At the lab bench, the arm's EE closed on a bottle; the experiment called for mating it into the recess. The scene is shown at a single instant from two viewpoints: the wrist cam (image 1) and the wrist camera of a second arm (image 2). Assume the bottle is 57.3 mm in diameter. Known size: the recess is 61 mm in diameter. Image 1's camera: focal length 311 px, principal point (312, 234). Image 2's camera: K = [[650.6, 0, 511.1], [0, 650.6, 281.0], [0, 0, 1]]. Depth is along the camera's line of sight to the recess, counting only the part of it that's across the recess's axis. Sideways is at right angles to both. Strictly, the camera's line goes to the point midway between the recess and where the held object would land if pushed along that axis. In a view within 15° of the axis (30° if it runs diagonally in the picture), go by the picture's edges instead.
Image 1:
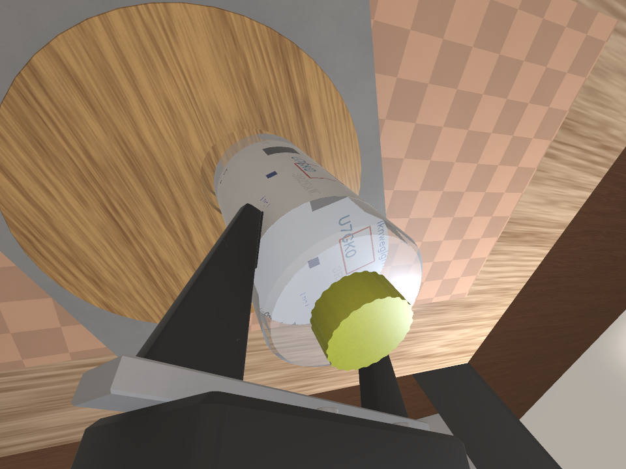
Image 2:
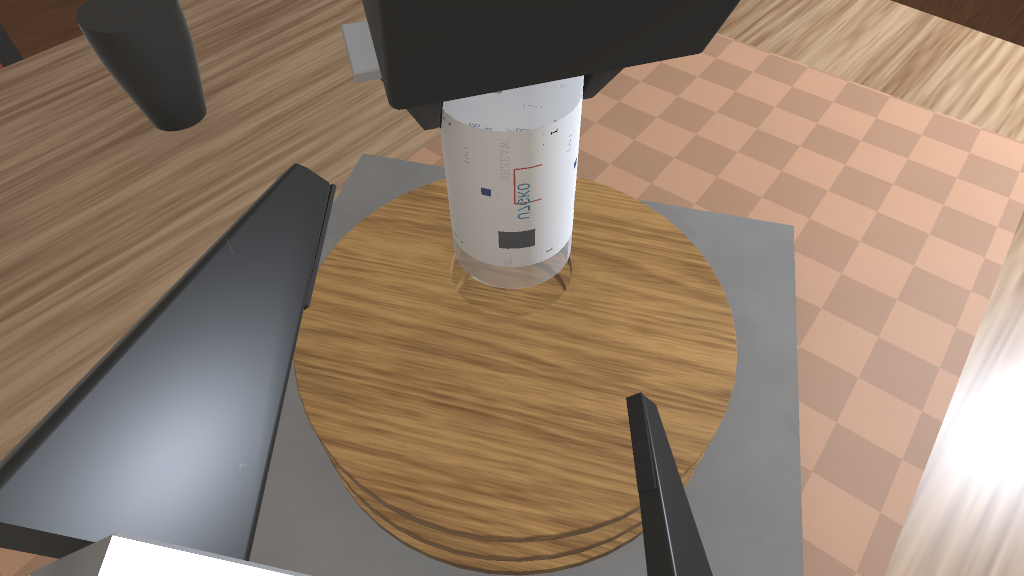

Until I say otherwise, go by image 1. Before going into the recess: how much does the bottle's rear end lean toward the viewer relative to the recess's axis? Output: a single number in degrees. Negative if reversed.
1.0
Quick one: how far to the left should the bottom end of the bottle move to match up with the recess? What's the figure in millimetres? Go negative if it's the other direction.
5
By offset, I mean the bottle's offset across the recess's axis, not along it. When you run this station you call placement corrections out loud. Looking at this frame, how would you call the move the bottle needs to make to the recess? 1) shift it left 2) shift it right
1
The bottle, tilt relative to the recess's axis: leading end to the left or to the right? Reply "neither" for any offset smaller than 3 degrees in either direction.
neither
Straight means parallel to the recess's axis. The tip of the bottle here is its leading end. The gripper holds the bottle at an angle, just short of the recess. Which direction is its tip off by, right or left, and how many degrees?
Left, 2.3 degrees
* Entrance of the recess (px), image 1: (252, 178)
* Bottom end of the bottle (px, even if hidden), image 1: (262, 181)
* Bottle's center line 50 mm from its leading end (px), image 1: (289, 219)
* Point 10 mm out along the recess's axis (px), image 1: (255, 185)
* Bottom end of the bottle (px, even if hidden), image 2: (512, 247)
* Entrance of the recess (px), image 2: (511, 267)
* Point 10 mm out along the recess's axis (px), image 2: (511, 254)
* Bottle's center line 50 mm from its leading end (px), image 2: (511, 167)
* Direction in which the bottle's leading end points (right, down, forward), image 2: [0.02, 0.66, 0.75]
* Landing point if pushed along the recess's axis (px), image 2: (512, 259)
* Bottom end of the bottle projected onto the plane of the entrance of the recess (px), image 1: (259, 175)
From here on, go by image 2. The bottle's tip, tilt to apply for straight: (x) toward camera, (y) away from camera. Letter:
y
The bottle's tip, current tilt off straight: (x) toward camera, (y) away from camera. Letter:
x
